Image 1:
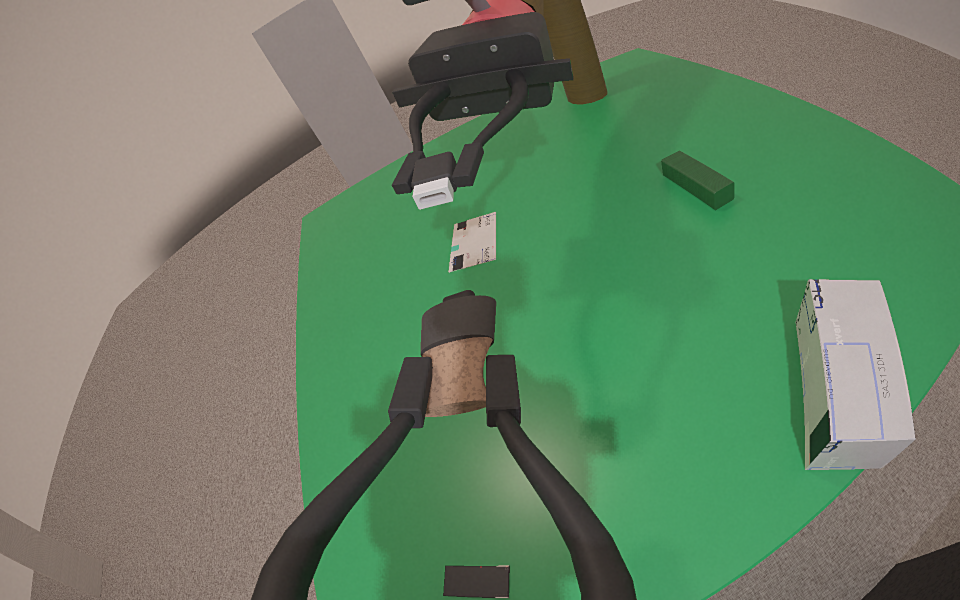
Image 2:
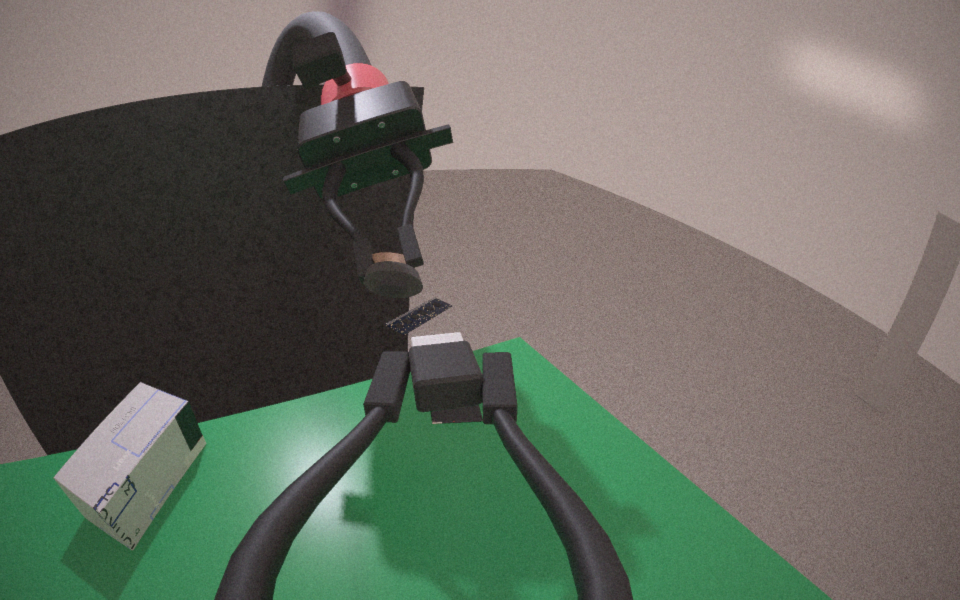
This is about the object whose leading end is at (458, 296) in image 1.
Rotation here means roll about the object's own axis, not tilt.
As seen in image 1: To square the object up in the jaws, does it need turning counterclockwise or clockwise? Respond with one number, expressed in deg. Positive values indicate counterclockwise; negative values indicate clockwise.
-26
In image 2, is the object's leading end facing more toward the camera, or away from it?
toward
